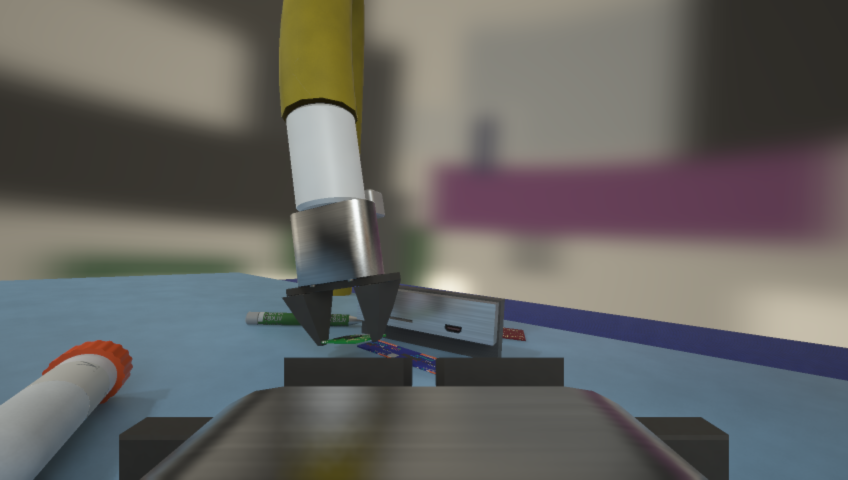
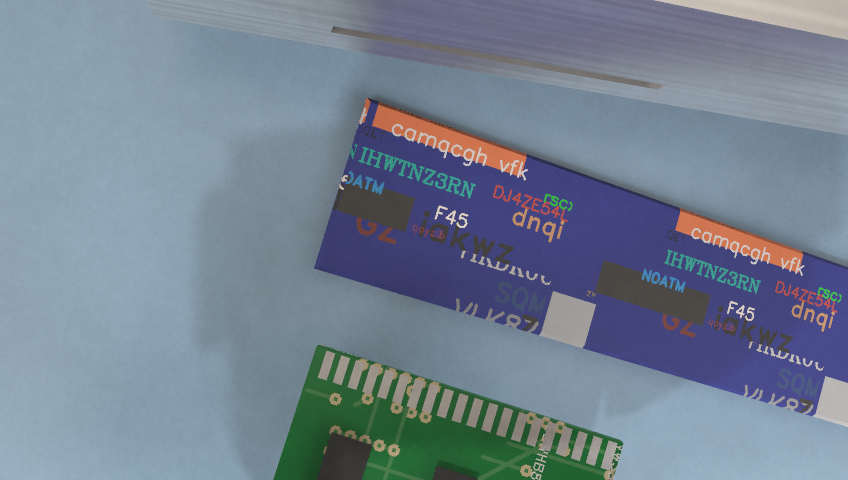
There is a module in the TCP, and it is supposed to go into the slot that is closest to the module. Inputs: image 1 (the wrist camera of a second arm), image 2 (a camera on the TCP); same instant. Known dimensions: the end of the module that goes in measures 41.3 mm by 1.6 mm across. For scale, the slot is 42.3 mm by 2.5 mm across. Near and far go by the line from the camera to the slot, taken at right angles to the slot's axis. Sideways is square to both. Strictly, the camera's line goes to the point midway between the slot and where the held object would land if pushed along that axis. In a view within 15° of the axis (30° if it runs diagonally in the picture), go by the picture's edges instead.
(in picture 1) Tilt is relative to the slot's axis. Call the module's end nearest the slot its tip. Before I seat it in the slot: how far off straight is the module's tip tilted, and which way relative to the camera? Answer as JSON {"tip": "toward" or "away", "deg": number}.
{"tip": "toward", "deg": 10}

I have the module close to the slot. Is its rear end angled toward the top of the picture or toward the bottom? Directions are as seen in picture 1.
Top

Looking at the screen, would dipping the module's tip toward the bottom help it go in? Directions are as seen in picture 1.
No

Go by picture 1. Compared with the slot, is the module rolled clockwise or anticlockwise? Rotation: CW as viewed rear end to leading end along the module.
anticlockwise

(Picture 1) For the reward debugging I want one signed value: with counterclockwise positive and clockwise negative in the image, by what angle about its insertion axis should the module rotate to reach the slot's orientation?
-13°

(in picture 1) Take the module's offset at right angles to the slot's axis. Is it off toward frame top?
No

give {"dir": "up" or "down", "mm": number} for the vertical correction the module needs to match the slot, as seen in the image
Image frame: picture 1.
{"dir": "up", "mm": 7.4}
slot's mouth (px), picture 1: (392, 317)
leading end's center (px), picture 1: (368, 335)
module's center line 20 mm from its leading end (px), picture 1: (349, 339)
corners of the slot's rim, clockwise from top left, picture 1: (374, 313), (412, 320), (412, 322), (374, 315)
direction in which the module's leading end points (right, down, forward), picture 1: [0.61, 0.06, 0.79]
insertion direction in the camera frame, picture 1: [0.44, 0.04, 0.90]
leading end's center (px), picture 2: (469, 392)
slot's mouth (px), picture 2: (505, 59)
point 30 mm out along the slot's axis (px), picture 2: (479, 306)
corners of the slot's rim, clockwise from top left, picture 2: (333, 26), (667, 85), (656, 89), (330, 32)
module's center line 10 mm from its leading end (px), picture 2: (446, 467)
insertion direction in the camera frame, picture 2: [0.11, -0.99, 0.03]
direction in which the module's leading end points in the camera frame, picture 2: [0.30, -0.95, 0.07]
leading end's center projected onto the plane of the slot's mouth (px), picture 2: (503, 75)
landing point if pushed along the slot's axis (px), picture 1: (394, 325)
